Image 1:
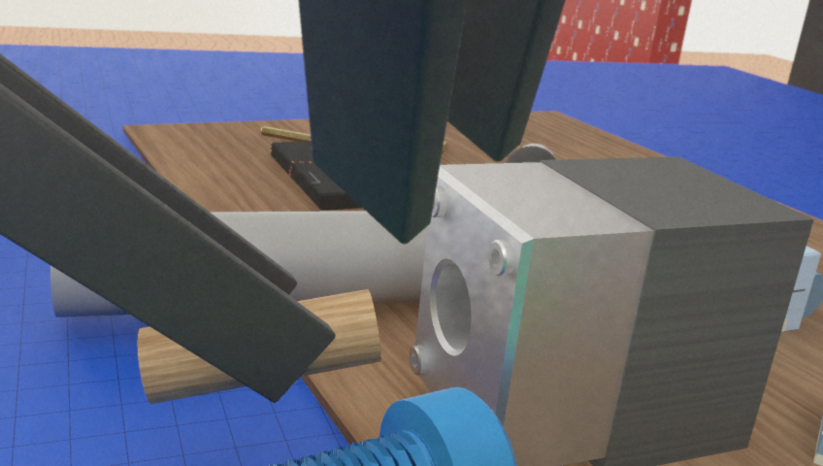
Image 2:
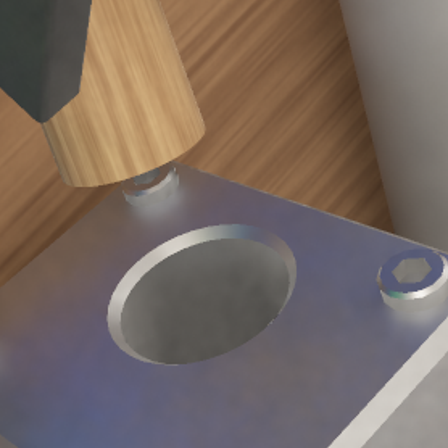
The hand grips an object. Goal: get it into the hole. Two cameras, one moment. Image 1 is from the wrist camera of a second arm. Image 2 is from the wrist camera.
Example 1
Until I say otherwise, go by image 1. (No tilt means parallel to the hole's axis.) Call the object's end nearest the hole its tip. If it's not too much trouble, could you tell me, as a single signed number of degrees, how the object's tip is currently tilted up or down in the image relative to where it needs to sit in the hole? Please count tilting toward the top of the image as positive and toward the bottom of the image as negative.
+4°
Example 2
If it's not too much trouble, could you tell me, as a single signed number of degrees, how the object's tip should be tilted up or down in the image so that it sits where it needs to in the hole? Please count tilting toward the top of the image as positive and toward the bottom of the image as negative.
-4°
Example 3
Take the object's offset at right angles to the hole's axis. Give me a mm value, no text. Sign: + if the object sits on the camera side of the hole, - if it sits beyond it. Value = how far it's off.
-2.7
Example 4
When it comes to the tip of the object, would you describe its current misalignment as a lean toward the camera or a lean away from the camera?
Toward
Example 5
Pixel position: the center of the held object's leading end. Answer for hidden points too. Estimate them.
[373, 325]
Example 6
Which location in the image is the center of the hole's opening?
[449, 307]
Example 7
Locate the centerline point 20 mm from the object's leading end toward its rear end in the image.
[265, 344]
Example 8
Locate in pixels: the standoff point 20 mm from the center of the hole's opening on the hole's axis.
[348, 316]
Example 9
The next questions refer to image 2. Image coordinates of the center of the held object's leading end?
[133, 152]
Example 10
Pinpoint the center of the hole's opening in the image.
[199, 290]
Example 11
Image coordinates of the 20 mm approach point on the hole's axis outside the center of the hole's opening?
[121, 117]
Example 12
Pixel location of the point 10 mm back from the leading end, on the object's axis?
[93, 48]
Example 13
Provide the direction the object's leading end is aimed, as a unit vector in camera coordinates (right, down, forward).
[0.35, 0.91, 0.22]
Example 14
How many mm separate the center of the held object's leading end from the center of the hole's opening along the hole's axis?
14.4 mm
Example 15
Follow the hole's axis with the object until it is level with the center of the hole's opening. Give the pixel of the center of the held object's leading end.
[187, 271]
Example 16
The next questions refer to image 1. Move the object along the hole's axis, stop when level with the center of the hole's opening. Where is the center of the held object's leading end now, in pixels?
[444, 318]
